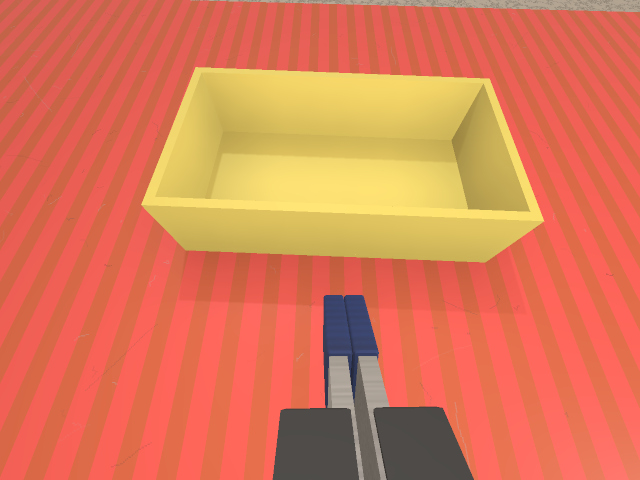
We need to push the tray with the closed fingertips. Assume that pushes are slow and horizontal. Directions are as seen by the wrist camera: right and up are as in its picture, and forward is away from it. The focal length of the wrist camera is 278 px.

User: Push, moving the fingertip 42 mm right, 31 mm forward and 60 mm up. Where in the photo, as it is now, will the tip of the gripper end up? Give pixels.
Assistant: (424, 175)

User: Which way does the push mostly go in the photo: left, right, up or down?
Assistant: up

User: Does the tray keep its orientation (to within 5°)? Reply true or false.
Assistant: false
